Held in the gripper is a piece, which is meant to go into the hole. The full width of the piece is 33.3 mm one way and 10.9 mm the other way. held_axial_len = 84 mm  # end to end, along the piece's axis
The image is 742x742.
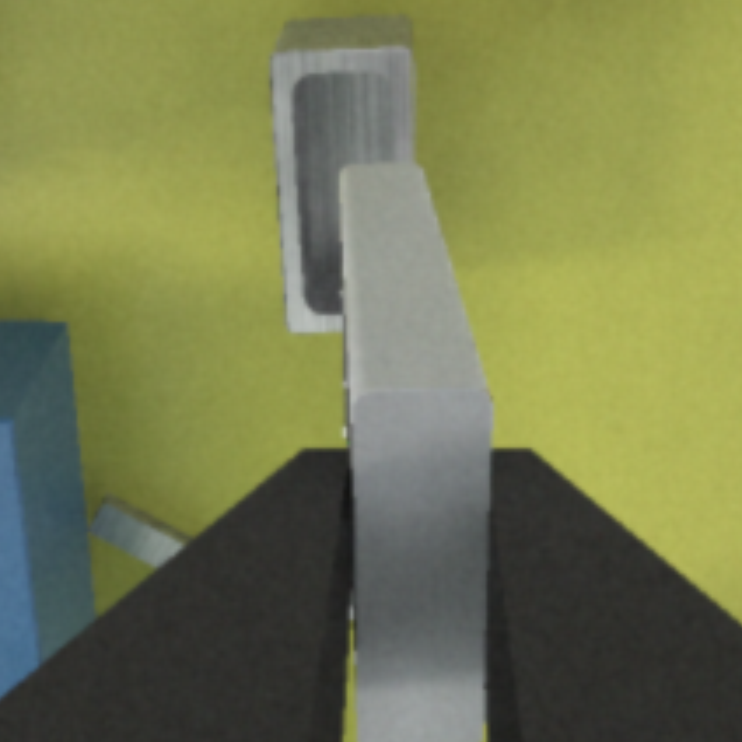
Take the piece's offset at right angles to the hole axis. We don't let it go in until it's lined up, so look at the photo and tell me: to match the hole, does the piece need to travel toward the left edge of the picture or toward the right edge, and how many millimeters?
Toward the left edge, 6 mm

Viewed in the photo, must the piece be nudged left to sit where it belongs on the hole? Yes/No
Yes

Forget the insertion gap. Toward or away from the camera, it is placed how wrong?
Too far away from the camera

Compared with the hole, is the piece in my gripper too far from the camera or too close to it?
It's too far from the camera.

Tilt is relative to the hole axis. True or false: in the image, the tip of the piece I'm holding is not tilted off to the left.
False

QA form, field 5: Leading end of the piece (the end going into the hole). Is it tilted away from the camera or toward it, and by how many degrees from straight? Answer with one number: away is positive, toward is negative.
4°

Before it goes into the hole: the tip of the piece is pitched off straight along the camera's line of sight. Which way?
Away from the lens
